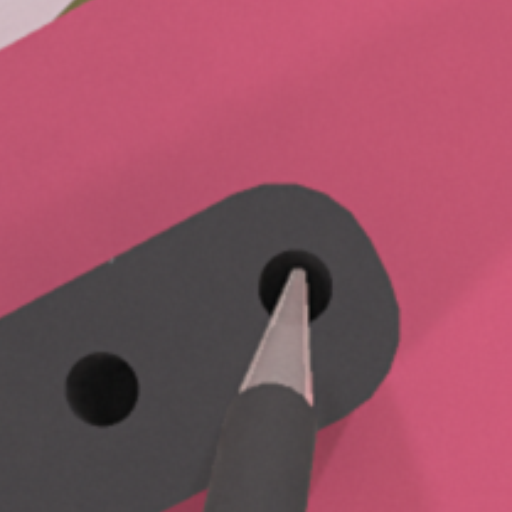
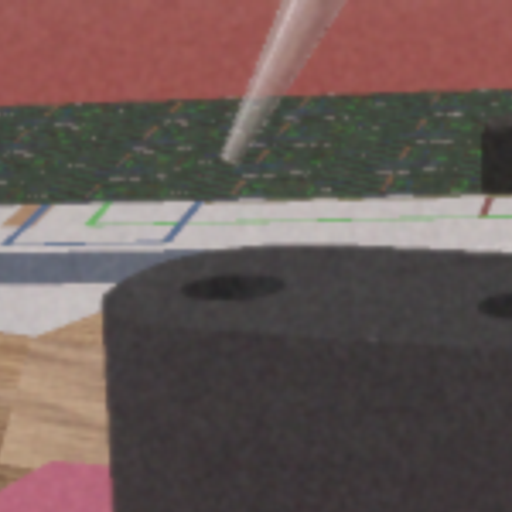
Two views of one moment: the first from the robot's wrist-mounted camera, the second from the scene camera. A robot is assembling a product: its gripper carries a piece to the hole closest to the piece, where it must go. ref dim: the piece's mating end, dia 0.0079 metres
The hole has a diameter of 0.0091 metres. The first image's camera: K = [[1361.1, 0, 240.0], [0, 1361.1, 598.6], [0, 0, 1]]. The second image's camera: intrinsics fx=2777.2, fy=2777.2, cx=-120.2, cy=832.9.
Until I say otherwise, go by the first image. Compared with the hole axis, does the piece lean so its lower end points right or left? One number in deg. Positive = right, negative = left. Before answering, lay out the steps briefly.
Lower end at (298, 275)
30 mm back along its center line: (272, 414)
If it were straight, that would be at (309, 230)
The difference has a component of 34.1 px left
At about 10.68 px/mm, that's 34.1 / 10.68 = 3.2 mm
Its top leans asin(3.2 / 30) = 6° that way, so its lower end points right
Answer: 6

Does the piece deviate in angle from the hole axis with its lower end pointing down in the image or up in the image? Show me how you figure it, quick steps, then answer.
Lower end at (298, 275)
30 mm back along its center line: (272, 414)
If it were straight, that would be at (309, 230)
The difference has a component of 178.7 px down in the image
At about 10.83 px/mm, that's 178.7 / 10.83 = 16.5 mm
Its top leans asin(16.5 / 30) = 33° that way, so its lower end points up in the image
Answer: up
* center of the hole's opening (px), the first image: (295, 287)
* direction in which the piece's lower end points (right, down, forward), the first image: [0.11, -0.63, 0.77]
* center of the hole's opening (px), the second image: (232, 287)
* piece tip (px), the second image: (228, 161)
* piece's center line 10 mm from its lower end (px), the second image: (286, 50)
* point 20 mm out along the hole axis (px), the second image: (225, 46)
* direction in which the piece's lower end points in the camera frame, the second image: [-0.46, 0.87, 0.18]
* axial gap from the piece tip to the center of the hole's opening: 10.6 mm
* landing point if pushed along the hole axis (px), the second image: (232, 287)
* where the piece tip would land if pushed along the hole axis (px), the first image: (295, 287)
